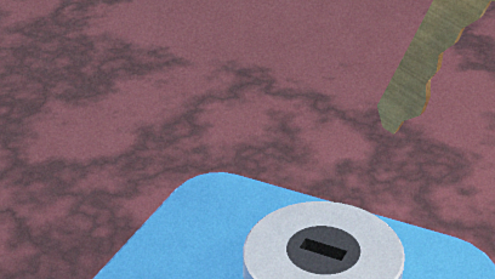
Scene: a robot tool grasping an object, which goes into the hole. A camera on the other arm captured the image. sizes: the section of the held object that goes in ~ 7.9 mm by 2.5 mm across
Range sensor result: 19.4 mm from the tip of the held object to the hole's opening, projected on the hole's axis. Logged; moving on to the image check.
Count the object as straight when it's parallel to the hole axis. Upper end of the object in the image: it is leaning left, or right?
right
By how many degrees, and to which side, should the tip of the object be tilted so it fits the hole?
20° to the right
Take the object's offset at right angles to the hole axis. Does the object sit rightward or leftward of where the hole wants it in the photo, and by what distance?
Rightward, 10.0 mm
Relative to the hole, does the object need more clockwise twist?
No.
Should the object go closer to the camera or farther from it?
Closer
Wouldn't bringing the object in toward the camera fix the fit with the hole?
Yes
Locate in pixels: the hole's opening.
[323, 249]
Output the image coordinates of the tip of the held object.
[390, 128]
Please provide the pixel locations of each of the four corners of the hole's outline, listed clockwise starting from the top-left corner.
[305, 238], [347, 251], [341, 261], [298, 247]
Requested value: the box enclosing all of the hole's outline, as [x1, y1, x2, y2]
[298, 238, 347, 261]
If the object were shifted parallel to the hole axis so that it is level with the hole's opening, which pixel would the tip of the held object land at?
[380, 212]
